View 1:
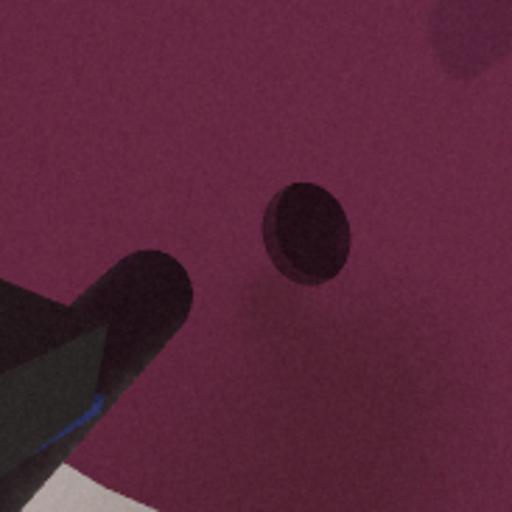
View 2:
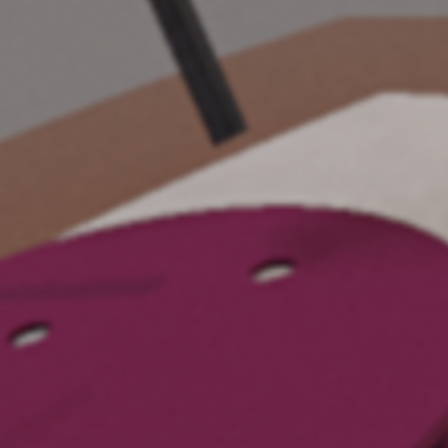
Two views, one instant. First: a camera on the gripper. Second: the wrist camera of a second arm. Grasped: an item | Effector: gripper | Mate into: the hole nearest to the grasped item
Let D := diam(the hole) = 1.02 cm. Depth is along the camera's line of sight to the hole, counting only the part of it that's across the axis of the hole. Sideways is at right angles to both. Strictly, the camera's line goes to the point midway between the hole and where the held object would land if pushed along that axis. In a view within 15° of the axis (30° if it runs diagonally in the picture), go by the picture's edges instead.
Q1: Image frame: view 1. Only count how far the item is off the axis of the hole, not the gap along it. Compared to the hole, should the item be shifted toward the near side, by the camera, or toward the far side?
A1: Toward the far side, 2.0 mm.
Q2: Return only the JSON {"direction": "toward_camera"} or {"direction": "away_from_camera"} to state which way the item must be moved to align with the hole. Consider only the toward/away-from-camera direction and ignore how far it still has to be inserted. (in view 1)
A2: {"direction": "away_from_camera"}
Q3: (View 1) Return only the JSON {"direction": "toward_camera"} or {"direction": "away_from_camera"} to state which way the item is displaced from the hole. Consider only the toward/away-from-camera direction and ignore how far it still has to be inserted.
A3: {"direction": "toward_camera"}
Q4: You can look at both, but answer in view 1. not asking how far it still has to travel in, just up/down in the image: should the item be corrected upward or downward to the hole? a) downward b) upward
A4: a
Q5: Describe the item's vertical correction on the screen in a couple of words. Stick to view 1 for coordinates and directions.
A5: Move it down
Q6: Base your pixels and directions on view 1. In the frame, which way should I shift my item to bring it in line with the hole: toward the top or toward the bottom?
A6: bottom
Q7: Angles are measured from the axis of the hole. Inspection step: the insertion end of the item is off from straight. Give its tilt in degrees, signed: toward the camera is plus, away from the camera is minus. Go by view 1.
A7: -21°
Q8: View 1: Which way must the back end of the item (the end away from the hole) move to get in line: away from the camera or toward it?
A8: Away from the camera
